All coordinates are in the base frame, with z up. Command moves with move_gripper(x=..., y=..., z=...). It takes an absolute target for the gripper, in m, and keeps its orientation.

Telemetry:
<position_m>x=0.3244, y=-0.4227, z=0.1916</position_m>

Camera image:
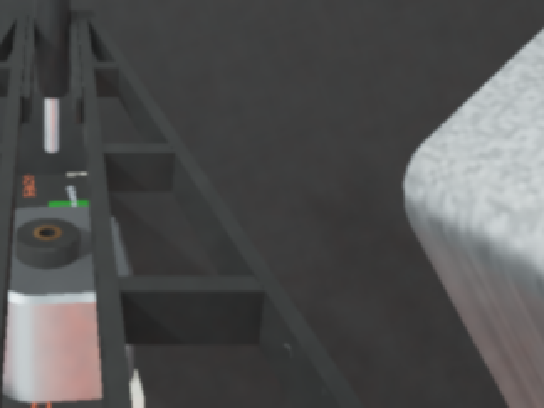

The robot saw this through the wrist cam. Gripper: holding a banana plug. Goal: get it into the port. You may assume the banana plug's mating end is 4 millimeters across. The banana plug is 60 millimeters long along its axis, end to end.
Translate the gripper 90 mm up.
move_gripper(x=0.3244, y=-0.4227, z=0.2816)
